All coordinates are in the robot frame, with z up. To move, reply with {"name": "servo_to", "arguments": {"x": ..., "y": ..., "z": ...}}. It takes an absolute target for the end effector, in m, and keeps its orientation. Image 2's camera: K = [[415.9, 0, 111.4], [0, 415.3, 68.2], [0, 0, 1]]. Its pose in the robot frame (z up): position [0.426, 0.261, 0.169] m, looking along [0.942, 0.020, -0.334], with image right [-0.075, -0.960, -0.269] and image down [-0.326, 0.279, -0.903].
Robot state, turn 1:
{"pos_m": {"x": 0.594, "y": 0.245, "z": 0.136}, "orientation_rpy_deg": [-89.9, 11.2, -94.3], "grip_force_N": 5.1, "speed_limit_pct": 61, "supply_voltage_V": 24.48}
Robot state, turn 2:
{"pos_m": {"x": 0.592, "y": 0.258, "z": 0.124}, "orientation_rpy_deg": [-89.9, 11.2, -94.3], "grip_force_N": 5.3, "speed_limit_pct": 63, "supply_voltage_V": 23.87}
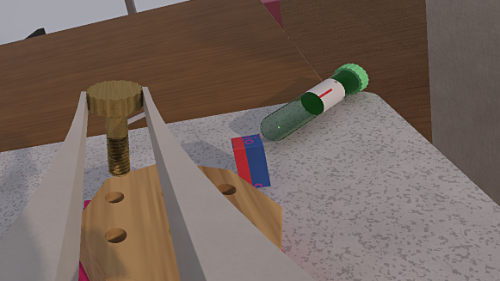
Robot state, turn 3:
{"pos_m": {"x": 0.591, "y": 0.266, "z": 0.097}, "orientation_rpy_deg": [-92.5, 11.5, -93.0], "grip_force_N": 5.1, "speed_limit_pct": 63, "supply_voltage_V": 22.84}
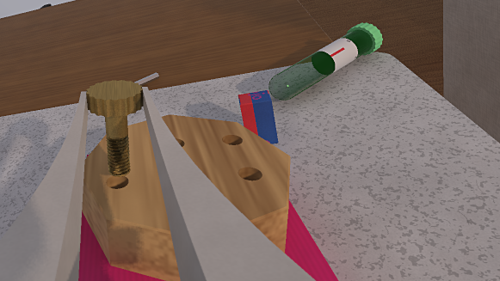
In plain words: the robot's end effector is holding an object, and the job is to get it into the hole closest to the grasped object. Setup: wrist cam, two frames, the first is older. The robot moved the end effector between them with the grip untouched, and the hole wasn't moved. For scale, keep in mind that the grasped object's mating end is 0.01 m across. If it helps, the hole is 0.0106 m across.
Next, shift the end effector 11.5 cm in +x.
{"name": "servo_to", "arguments": {"x": 0.706, "y": 0.266, "z": 0.097}}
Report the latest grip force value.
5.1 N
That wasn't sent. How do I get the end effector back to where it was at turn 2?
{"name": "servo_to", "arguments": {"x": 0.592, "y": 0.258, "z": 0.124}}
